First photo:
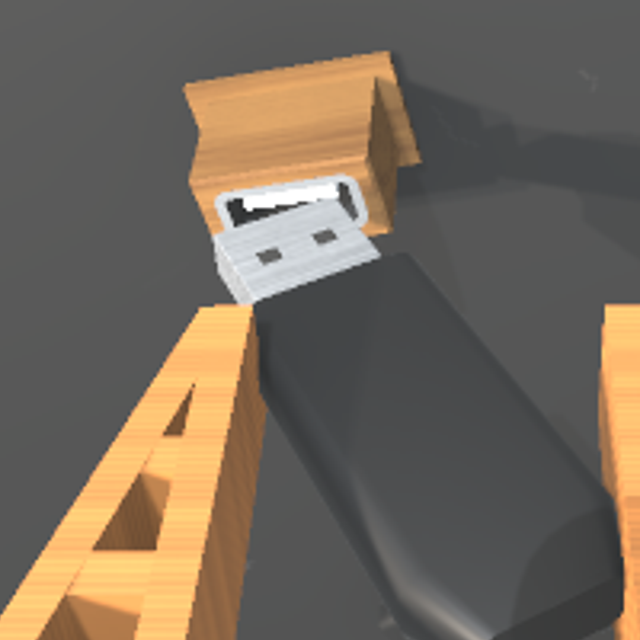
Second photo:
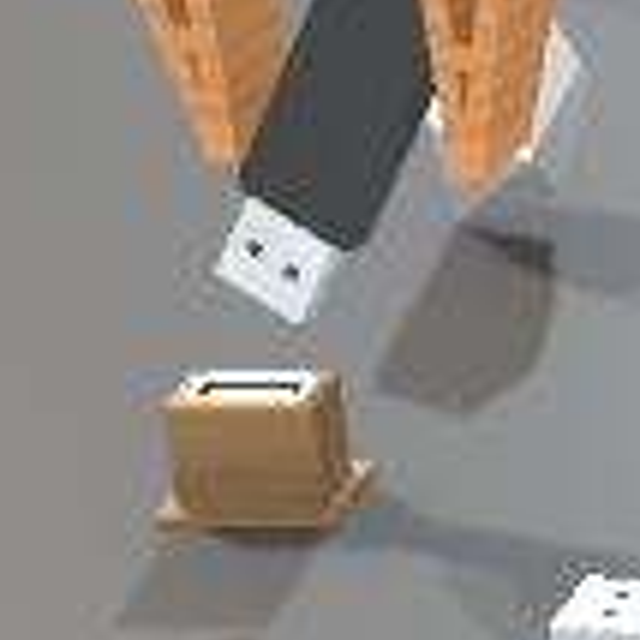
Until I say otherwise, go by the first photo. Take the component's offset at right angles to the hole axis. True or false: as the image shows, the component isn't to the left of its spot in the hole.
False
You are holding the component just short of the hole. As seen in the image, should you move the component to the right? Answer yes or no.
Yes
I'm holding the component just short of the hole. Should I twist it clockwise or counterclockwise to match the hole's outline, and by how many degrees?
Counterclockwise, 11.3 degrees.
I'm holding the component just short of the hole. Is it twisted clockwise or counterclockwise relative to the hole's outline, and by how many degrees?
Clockwise, 11.3 degrees.
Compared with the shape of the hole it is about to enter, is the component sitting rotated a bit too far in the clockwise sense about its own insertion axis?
Yes
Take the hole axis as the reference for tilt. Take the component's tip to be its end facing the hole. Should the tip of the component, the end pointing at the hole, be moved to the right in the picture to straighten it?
Yes
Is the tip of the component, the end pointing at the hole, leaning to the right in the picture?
No
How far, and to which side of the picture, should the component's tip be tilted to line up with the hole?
26.7° to the right
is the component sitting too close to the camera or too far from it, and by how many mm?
too close to the camera, 6 mm
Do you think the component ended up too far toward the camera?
Yes
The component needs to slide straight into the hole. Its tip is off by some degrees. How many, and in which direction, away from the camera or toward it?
12.7 degrees, away from the camera.
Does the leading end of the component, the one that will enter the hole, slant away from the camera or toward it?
away
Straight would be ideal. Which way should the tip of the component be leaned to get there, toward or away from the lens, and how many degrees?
Toward the lens, 12.7°
